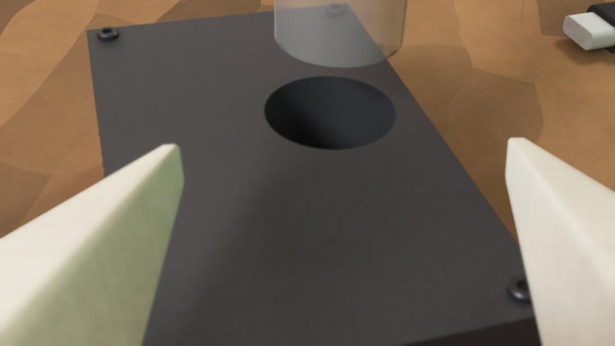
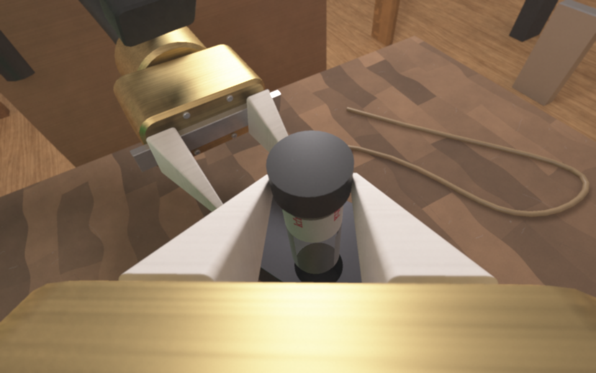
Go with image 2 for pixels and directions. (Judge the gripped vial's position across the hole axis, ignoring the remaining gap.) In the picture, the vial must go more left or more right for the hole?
More right
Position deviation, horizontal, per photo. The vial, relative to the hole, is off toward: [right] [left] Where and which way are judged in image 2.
Left
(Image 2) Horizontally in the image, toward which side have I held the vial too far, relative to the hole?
The left.
